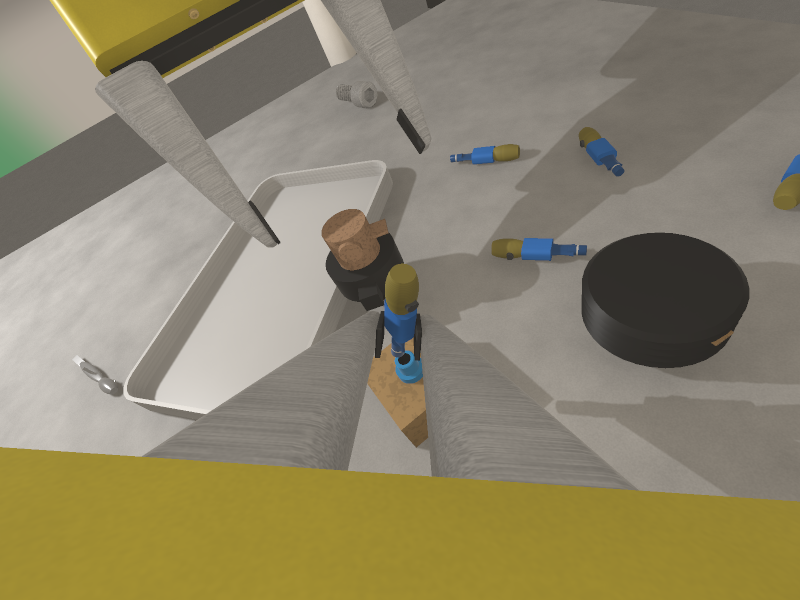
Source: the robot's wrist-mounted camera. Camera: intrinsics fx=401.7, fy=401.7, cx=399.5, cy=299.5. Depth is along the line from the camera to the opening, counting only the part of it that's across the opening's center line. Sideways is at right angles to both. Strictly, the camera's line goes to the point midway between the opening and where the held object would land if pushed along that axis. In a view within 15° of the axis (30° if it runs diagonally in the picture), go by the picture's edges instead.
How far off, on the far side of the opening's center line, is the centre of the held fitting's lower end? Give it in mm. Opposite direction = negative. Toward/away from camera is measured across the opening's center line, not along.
-1.5

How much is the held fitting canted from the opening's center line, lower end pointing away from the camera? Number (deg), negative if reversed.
11

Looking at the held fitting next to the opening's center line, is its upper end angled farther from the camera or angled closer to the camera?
Closer

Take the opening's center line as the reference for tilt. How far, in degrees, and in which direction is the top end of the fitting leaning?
17° to the right

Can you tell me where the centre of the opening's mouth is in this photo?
(404, 358)

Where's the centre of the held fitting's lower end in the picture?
(397, 352)

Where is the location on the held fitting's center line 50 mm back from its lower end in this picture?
(402, 274)

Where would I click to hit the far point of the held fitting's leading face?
(394, 346)

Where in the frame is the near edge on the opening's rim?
(407, 363)

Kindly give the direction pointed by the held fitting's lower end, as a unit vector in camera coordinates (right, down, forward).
[-0.04, 0.61, 0.79]

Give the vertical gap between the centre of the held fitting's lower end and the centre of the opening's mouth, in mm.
9.0 mm

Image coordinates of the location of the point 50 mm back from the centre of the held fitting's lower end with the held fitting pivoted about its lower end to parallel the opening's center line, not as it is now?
(349, 276)

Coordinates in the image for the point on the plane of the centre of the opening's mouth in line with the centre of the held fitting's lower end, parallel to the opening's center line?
(404, 362)
